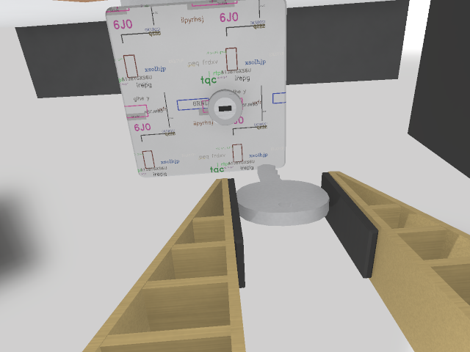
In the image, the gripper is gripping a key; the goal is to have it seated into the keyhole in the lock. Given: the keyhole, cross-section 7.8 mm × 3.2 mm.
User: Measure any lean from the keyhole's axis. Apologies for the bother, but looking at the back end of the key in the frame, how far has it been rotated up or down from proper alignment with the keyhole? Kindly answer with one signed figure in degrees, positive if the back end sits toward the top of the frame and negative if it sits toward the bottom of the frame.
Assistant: +8°

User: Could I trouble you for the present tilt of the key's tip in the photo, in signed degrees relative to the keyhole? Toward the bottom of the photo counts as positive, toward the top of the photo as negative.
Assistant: +8°

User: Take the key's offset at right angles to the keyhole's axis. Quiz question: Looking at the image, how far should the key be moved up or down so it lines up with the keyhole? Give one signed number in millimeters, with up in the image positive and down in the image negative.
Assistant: +6.7 mm

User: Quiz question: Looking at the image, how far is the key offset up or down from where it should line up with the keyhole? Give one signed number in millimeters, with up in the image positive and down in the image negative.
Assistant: -6.7 mm

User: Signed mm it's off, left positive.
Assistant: -15.2 mm

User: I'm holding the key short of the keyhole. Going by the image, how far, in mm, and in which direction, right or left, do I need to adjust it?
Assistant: 15.2 mm, left
